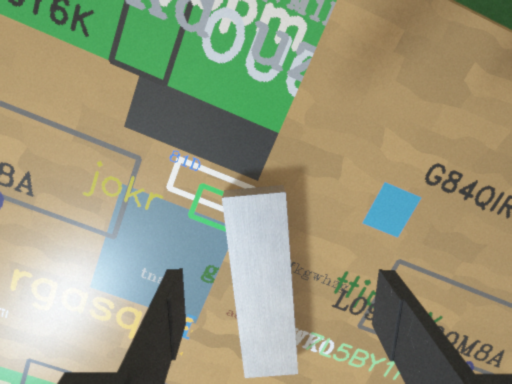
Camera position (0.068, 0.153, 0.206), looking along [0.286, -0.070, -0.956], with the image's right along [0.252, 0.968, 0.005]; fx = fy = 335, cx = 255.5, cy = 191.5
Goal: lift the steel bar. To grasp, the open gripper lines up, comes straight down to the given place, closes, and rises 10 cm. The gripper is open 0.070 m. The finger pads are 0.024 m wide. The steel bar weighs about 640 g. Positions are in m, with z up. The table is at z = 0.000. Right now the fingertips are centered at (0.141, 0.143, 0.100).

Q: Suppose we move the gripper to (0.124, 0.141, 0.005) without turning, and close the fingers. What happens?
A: It swings in the fingers, since they grip too far from its center of mass.

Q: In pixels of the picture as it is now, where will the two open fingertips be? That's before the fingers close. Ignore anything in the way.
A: (202, 183) and (315, 183)

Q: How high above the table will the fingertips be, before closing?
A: 0.005 m
